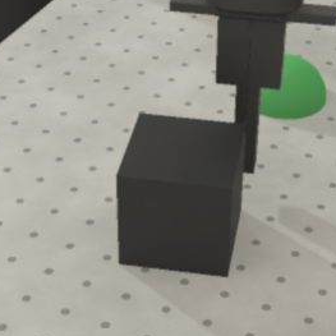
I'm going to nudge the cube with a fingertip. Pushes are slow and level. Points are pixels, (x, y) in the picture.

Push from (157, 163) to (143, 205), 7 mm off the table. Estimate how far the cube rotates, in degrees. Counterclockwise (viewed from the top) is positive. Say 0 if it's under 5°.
14
